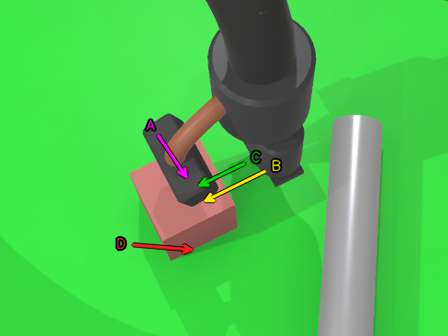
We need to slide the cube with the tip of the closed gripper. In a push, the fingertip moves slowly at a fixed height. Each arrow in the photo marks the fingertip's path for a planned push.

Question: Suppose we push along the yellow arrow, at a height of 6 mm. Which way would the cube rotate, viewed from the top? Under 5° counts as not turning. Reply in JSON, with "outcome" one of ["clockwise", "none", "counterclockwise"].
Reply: {"outcome": "none"}
